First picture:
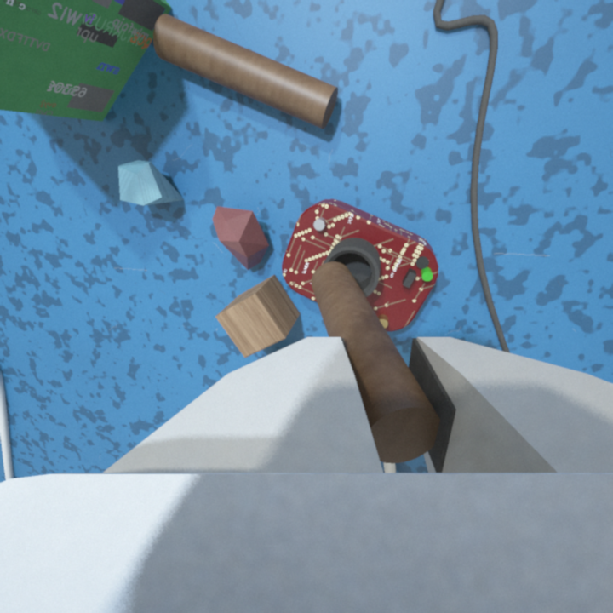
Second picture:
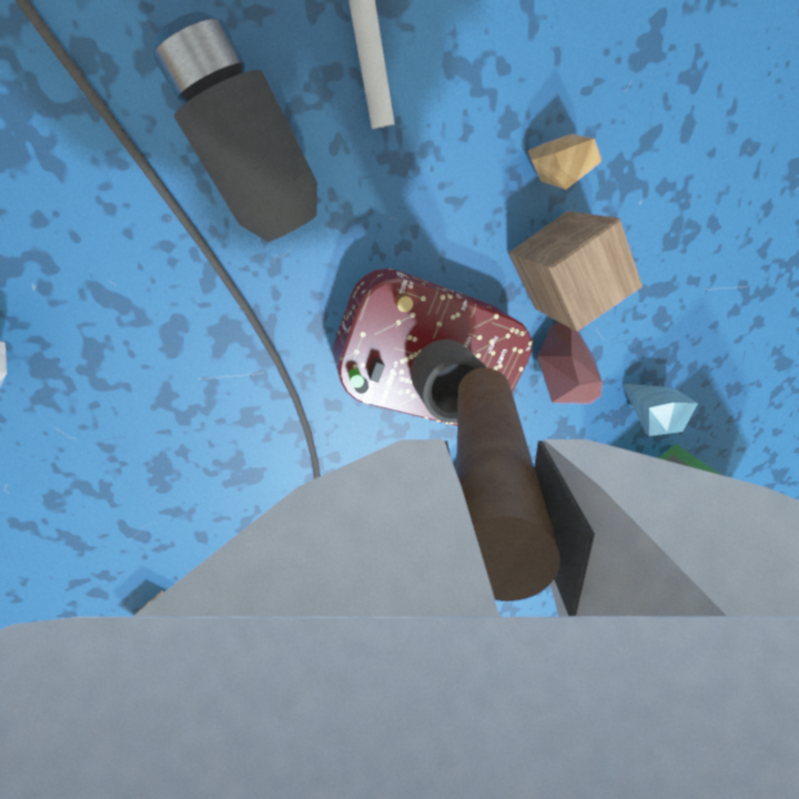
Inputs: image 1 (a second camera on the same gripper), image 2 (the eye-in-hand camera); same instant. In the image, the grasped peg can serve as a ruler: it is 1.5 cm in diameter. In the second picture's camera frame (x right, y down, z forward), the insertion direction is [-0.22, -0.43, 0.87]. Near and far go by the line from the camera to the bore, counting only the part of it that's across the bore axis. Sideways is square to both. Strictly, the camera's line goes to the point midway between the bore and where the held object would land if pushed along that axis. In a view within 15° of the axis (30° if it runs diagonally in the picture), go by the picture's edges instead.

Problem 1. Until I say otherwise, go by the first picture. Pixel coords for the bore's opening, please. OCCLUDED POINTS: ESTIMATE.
[349, 274]
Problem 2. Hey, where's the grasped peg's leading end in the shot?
[331, 281]
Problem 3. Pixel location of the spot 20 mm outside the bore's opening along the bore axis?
[342, 293]
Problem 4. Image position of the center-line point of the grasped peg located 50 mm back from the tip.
[371, 366]
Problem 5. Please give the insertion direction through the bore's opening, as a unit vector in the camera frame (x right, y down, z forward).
[0.22, -0.39, 0.89]
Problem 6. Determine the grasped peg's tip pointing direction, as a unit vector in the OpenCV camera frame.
[-0.13, -0.48, 0.87]
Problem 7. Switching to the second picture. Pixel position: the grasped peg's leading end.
[484, 392]
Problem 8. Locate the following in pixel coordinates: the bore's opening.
[458, 390]
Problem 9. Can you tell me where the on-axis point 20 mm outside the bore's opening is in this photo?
[484, 422]
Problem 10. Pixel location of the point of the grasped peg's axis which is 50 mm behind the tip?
[495, 482]
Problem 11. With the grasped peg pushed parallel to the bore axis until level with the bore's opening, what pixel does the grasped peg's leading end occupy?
[477, 385]
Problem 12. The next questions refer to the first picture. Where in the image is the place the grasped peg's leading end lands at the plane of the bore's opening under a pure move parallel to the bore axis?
[333, 276]
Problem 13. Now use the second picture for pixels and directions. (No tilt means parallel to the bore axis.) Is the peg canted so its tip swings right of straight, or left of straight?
Right
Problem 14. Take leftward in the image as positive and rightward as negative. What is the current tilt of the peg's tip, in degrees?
-12°
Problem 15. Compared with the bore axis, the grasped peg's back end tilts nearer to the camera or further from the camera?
Nearer
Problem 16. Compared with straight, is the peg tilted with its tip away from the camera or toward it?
It's tilted with its tip away from the camera.
